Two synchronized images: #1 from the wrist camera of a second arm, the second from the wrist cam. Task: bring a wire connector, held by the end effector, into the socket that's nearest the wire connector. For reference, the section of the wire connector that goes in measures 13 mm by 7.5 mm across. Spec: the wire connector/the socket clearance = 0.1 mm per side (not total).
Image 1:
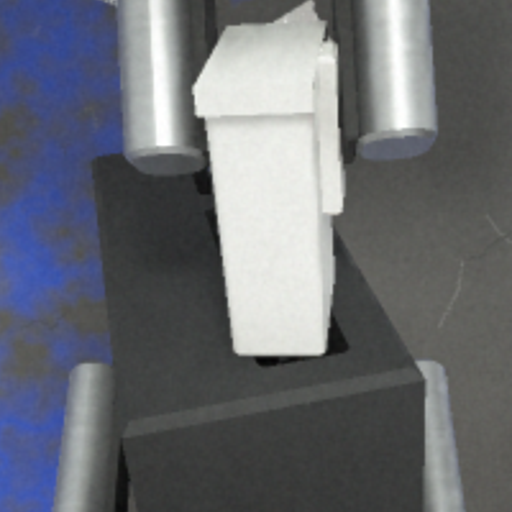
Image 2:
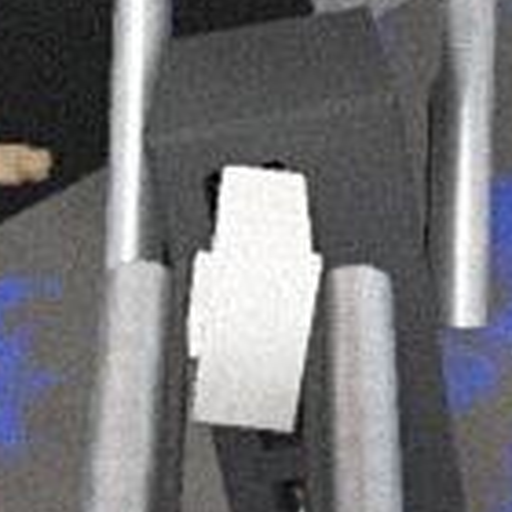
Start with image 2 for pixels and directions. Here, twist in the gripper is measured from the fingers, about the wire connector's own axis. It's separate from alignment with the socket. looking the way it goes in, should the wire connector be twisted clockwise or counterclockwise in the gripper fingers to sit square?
counterclockwise
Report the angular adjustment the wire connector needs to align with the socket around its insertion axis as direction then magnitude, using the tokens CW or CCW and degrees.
CCW 19
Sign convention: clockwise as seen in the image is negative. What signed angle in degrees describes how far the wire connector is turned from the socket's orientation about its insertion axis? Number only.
-19
